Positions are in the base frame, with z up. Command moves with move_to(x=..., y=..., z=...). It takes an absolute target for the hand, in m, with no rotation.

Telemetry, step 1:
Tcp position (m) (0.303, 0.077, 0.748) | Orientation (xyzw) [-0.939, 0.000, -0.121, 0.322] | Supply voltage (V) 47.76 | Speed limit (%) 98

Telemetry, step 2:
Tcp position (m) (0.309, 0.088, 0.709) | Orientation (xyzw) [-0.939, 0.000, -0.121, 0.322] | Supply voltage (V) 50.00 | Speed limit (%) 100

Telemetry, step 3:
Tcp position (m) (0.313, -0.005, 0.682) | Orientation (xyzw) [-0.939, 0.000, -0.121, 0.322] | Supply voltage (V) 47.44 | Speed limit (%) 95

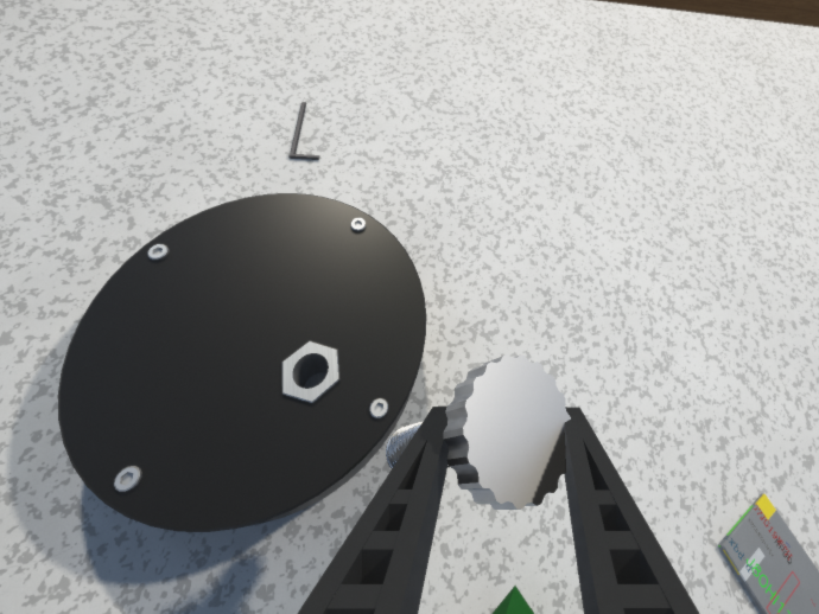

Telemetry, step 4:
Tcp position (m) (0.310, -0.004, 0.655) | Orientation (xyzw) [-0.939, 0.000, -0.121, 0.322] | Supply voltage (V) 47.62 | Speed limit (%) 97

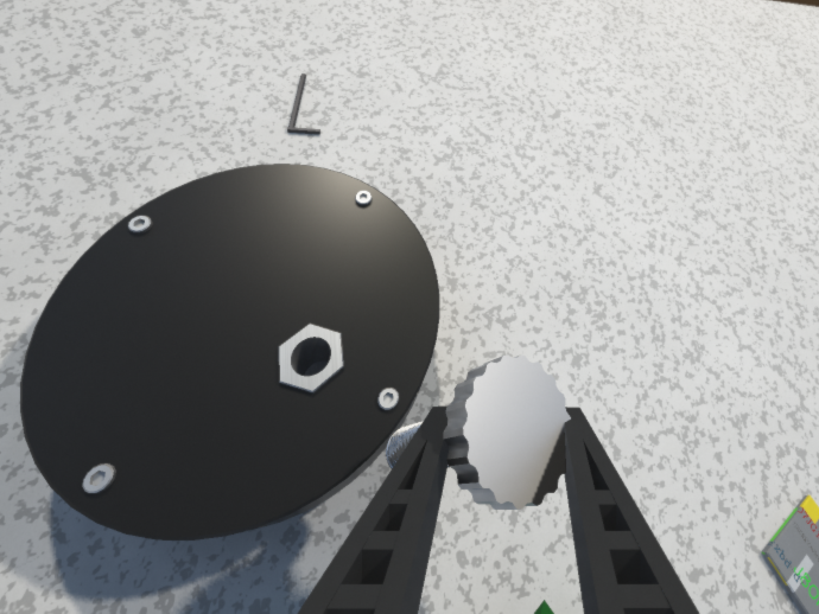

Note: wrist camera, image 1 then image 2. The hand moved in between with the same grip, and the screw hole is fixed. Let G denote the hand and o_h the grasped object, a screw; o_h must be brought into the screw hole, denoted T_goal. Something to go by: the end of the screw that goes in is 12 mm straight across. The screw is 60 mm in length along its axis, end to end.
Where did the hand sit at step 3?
(0.313, -0.005, 0.682)
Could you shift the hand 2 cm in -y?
move_to(x=0.310, y=-0.024, z=0.655)
